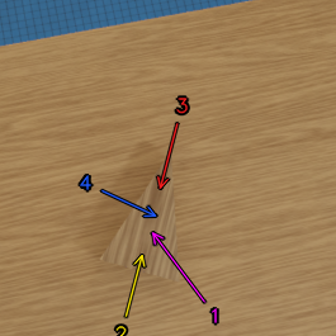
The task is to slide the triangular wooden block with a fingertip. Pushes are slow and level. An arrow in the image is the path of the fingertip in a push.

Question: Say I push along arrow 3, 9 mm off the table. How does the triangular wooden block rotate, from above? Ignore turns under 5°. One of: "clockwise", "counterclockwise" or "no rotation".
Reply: no rotation
